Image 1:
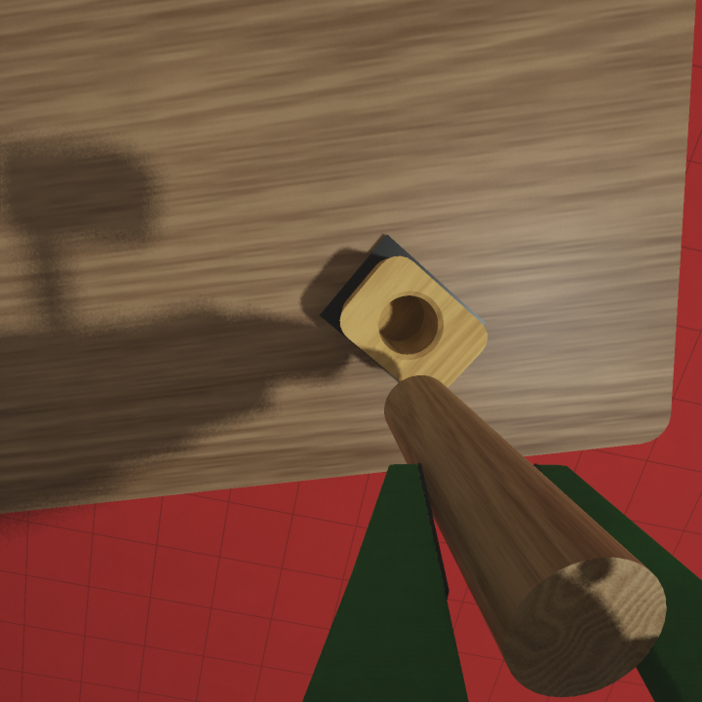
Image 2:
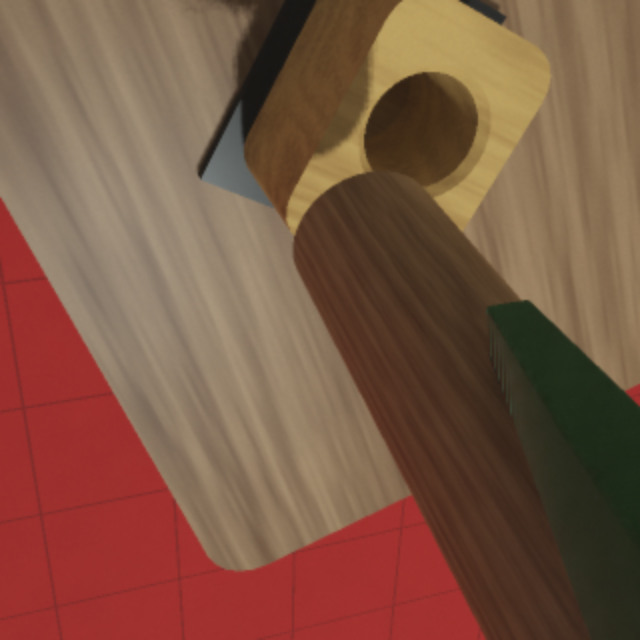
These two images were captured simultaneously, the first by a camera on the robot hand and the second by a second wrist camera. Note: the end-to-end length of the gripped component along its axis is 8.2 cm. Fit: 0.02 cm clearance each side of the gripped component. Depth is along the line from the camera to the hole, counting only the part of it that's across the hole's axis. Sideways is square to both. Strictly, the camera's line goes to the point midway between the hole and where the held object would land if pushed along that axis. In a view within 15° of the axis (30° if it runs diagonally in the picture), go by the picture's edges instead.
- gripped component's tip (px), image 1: (418, 408)
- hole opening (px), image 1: (408, 326)
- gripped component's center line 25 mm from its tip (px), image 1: (443, 441)
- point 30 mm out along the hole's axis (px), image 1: (422, 339)
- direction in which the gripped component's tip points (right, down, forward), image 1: [-0.12, -0.23, 0.97]
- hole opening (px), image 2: (426, 135)
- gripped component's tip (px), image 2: (365, 237)
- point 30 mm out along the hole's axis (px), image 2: (508, 195)
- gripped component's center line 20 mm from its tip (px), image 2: (418, 316)
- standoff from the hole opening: 28.6 mm
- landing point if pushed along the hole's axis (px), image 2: (308, 171)
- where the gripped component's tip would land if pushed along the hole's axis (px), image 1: (406, 384)

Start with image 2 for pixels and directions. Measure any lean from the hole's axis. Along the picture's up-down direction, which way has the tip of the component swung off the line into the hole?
Upward

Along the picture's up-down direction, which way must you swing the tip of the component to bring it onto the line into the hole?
Downward

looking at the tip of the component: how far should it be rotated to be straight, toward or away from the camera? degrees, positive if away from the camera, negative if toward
+5°

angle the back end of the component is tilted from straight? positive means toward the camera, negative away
-5°

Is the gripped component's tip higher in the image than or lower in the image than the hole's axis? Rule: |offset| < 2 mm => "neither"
lower

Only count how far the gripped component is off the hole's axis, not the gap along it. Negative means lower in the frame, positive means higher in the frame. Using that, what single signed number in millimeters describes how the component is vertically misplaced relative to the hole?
-20.4 mm

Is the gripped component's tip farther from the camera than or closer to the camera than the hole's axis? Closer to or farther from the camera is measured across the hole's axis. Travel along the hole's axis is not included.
closer

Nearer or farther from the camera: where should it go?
farther

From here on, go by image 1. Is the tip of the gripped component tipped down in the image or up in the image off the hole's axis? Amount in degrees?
1 degree up
